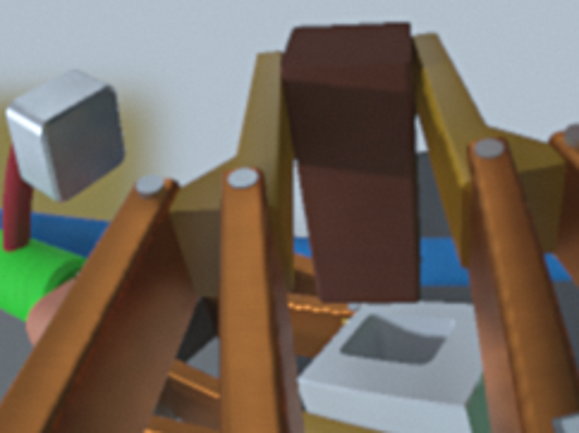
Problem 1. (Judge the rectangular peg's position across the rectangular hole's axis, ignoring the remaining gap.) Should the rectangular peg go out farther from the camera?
Yes
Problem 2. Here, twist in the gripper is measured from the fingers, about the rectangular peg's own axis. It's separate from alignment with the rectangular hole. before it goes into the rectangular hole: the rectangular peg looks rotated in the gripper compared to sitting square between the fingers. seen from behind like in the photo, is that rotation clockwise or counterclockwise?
clockwise
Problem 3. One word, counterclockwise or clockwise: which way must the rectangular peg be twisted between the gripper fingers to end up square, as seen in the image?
counterclockwise
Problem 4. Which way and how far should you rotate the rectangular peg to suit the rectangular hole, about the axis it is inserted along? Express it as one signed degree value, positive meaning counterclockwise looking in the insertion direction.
-21.8°
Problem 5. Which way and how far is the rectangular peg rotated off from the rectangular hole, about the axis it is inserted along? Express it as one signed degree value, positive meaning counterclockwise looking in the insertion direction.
+21.8°
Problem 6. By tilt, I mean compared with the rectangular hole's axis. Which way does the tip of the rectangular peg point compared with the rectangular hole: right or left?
Left
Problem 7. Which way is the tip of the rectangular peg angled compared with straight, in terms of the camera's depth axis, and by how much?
Away from the camera, 17.6°
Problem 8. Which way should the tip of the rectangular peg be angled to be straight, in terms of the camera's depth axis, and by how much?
Toward the camera, 17.6°
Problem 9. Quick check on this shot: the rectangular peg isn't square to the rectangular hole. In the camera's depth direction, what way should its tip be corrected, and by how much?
Toward the camera, 17.6°
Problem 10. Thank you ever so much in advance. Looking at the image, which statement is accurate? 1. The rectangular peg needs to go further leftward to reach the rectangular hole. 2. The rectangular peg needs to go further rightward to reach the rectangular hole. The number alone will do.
2
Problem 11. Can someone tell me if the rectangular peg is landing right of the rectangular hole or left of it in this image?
It's landing left of it.
